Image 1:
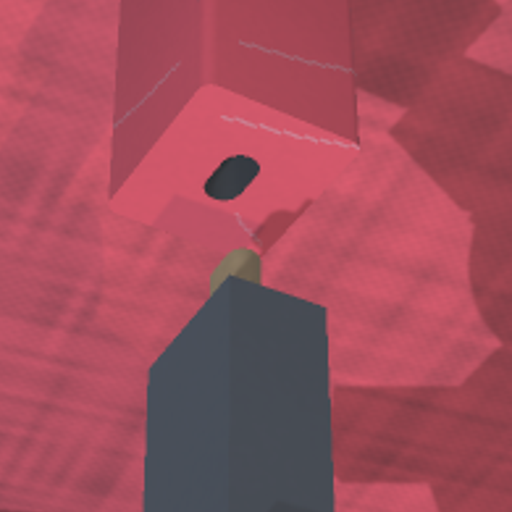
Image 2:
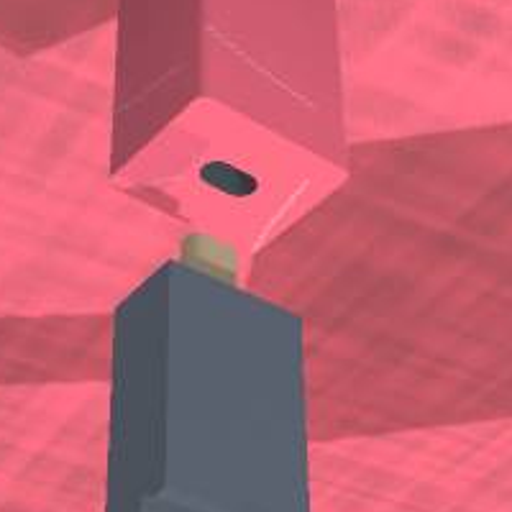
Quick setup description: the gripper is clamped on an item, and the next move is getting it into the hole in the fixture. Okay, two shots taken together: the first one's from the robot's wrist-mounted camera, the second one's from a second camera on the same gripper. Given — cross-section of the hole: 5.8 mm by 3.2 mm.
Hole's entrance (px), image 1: (231, 178)
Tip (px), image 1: (235, 267)
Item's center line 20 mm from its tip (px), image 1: (235, 485)
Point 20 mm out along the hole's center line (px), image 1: (231, 381)
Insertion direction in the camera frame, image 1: [0.00, -0.79, 0.62]
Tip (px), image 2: (208, 247)
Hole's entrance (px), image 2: (228, 179)
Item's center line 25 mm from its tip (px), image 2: (208, 500)
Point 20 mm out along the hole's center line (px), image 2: (230, 362)
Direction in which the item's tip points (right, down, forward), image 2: [0.00, -0.79, 0.62]
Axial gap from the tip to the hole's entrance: 7.8 mm
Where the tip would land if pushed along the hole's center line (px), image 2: (208, 179)
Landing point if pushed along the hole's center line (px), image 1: (235, 193)

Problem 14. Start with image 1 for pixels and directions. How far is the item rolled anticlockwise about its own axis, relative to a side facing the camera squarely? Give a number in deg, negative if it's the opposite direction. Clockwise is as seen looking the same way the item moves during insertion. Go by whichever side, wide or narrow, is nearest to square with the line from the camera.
-28

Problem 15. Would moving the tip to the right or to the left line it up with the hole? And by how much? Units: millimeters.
Left, 0.3 mm

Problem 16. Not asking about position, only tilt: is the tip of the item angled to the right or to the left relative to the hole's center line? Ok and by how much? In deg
0°

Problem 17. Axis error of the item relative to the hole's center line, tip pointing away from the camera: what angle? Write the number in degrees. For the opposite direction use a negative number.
0

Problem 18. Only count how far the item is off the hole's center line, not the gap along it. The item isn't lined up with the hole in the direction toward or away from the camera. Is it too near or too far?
Too far

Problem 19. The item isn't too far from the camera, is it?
Yes, it is.
